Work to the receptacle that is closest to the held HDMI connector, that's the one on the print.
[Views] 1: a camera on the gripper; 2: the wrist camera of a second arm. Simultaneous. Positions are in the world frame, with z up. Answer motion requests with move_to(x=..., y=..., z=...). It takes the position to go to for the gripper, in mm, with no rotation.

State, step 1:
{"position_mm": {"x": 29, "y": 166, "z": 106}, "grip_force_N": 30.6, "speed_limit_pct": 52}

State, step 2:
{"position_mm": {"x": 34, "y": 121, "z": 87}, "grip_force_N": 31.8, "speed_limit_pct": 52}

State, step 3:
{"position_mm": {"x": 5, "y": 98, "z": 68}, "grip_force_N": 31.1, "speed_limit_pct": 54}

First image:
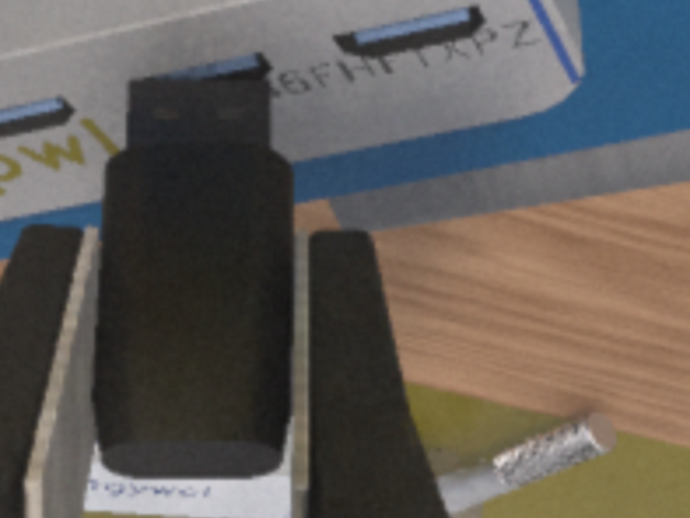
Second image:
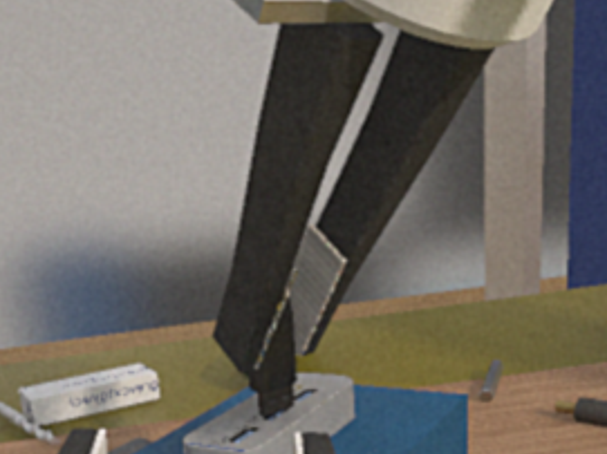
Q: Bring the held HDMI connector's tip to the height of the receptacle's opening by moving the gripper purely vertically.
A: move_to(x=5, y=98, z=67)

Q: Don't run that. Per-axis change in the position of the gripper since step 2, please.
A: {"x": -29, "y": -23, "z": -19}

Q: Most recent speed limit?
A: 54%
